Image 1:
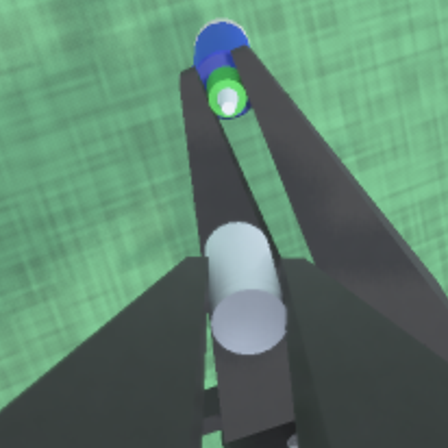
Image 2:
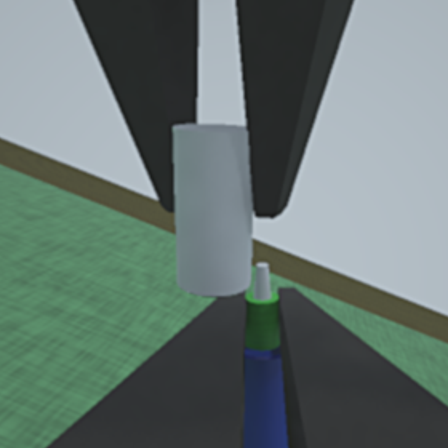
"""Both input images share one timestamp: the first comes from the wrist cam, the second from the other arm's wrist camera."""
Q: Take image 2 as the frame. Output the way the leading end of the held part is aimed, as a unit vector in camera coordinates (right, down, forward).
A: [-0.03, 0.93, 0.37]
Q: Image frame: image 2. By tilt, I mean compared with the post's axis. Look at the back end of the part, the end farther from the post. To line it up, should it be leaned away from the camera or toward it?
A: Away
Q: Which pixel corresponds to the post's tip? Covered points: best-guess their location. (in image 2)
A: [262, 264]
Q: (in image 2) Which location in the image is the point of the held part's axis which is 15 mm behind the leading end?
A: [214, 206]
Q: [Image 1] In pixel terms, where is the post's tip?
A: [228, 108]
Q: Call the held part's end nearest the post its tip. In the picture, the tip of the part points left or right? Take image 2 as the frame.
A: left
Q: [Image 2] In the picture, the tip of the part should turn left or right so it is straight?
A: right
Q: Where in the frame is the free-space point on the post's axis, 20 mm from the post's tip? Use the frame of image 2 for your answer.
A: [262, 184]
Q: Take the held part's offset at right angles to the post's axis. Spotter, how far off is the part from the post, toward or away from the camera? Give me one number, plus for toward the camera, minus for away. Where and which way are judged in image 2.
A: +28.6 mm
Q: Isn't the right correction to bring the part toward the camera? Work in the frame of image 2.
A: No
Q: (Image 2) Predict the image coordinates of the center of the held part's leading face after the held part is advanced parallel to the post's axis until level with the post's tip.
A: [214, 312]
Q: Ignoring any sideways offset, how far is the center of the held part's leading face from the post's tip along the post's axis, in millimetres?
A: 6.1 mm
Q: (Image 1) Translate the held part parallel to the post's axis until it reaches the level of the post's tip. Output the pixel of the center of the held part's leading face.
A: [235, 238]
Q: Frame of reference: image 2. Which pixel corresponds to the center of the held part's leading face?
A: [214, 282]
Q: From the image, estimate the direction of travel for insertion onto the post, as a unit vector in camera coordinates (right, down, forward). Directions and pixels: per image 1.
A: [-0.01, -0.39, 0.92]
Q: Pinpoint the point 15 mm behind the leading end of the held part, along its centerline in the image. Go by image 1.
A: [243, 284]
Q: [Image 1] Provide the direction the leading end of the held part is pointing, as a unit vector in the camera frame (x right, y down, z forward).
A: [-0.05, -0.41, 0.91]
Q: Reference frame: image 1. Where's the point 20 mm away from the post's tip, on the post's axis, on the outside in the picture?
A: [231, 135]
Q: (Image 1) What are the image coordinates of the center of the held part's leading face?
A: [236, 250]
